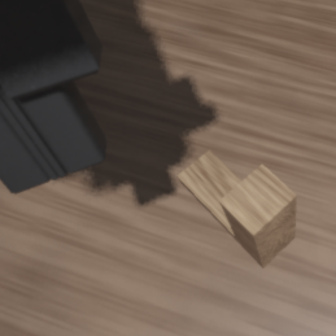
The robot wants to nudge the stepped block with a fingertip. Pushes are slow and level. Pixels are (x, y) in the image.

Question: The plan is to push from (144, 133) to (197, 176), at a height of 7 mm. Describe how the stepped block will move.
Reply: It slides along with almost no turn.
